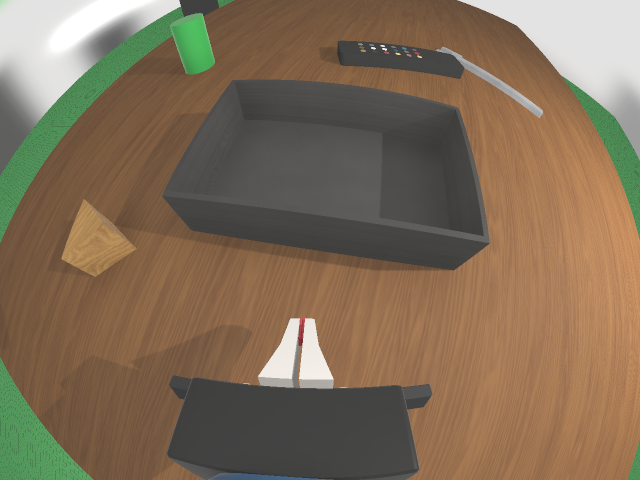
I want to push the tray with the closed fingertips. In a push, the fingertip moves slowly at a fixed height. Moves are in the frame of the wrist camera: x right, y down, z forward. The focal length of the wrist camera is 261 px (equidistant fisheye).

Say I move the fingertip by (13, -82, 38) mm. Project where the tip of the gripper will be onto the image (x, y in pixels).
(326, 180)

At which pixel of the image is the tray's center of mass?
(332, 164)

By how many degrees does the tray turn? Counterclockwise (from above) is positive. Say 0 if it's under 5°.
0

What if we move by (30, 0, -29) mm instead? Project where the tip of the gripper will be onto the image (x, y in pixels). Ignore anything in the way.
(369, 341)

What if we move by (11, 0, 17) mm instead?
(323, 313)
